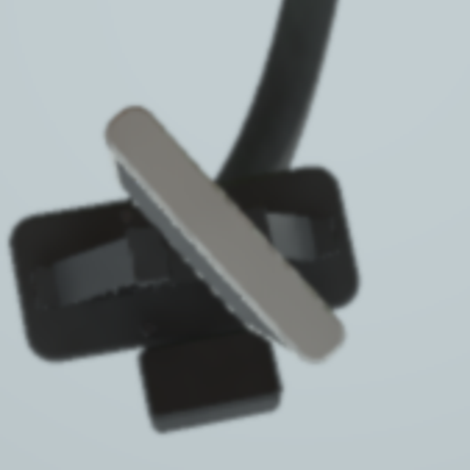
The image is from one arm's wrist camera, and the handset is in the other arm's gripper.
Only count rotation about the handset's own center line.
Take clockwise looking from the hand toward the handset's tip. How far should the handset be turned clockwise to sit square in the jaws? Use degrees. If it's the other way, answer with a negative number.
-31
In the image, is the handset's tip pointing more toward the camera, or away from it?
Toward
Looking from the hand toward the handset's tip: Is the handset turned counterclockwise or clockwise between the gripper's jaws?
Clockwise
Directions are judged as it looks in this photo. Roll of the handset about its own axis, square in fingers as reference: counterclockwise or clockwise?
Counterclockwise
